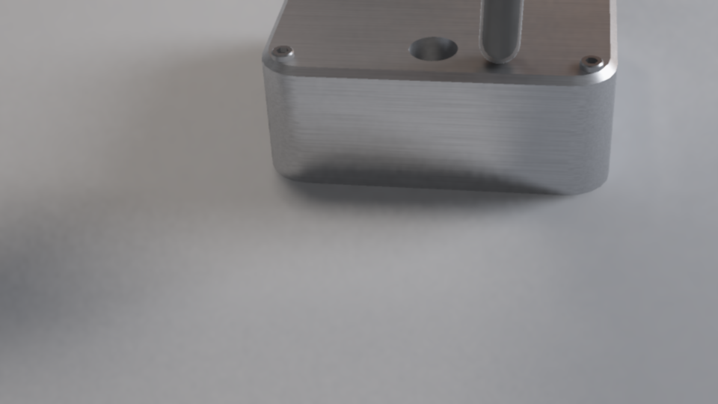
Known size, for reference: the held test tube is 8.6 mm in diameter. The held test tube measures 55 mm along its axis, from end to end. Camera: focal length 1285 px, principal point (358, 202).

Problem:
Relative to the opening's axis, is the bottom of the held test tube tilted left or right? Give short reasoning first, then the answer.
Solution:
Bottom at (498, 60)
10 mm back along its center line: (501, 18)
If it were straight, that would be at (499, 17)
The difference has a component of 2.1 px right
At about 4.92 px/mm, that's 2.1 / 4.92 = 0.4 mm
Its top leans asin(0.4 / 10) = 2° that way, so its bottom points left
Final answer: left
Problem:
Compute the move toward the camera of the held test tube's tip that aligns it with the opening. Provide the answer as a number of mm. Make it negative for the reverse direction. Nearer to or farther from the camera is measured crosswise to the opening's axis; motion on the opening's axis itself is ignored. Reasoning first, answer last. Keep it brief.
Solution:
Bottom at (498, 60), opening at (433, 48)
Gap along the axis ≈ 0.2 mm
Pushed straight in, it lands at (498, 61)
Its miss has a component of 13.1 px toward the camera
Scale that way ≈ 2.36 px/mm
Offset = 13.1 / 2.36 = 5.6 mm
Final answer: -5.6
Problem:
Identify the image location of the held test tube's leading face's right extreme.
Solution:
(507, 60)
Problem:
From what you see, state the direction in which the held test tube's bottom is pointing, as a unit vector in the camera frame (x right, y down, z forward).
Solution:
[0.01, 0.80, 0.60]
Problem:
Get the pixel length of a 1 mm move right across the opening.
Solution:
4.7
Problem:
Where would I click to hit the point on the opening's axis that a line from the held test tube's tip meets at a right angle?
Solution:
(433, 48)
